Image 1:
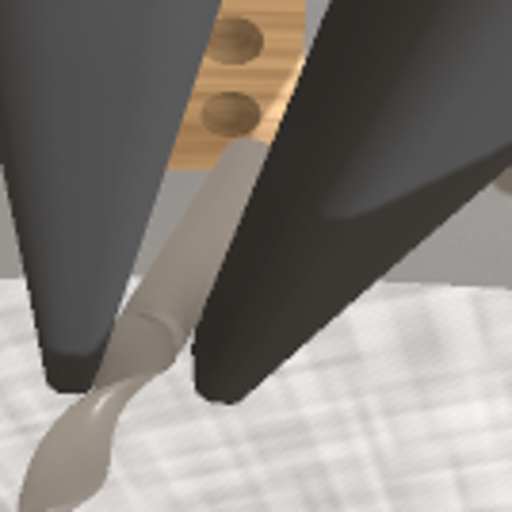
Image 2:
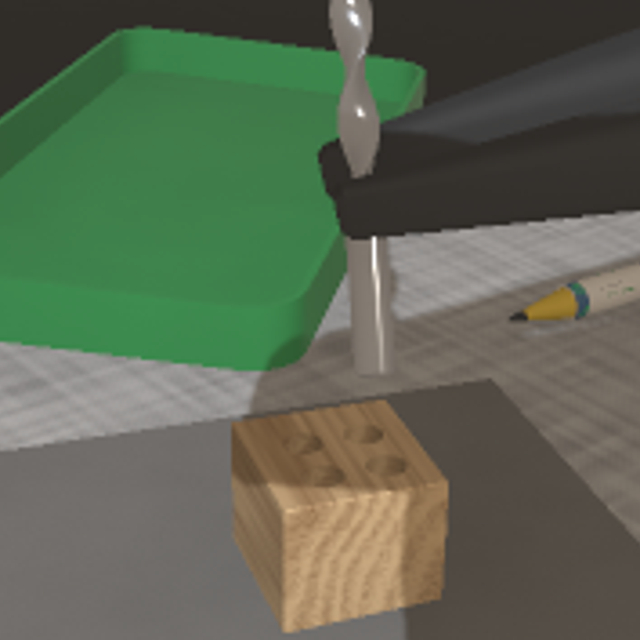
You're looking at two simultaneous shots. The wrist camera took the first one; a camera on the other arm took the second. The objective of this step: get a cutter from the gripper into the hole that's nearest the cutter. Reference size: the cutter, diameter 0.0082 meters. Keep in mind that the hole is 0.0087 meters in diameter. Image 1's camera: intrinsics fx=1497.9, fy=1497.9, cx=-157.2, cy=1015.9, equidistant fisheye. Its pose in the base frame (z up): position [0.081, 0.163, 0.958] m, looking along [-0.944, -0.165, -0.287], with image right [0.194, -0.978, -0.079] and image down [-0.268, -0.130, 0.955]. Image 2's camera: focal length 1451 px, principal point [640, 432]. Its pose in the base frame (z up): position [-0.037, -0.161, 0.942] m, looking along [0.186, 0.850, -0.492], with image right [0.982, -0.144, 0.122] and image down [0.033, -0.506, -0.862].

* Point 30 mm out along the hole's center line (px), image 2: [391, 336]
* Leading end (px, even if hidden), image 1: [255, 160]
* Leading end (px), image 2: [376, 375]
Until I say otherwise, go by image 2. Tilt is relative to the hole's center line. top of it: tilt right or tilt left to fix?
right
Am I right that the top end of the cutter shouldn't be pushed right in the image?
No
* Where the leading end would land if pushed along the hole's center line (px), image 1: [241, 60]
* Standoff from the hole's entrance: 22.4 mm
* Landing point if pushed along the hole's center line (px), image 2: [372, 471]
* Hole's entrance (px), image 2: [386, 465]
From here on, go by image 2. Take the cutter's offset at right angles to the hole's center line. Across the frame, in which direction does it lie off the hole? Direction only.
left
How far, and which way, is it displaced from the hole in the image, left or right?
2.8 mm left
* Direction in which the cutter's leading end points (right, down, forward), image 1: [0.48, -0.85, 0.23]
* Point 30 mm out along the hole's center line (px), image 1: [252, 177]
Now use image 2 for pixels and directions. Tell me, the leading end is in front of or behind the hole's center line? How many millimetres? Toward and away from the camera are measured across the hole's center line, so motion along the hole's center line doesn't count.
2.5 mm in front
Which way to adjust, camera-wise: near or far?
Far.
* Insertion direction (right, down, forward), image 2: [-0.12, 0.86, 0.49]
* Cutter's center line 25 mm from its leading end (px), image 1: [187, 272]
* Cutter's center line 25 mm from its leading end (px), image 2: [367, 249]
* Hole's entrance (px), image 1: [232, 41]
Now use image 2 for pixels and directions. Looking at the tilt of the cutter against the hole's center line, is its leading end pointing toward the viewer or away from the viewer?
Toward
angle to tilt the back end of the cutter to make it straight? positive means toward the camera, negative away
+23°
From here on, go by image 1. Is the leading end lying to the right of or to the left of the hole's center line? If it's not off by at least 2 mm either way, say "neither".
neither
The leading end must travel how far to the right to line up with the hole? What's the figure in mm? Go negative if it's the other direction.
-0.8
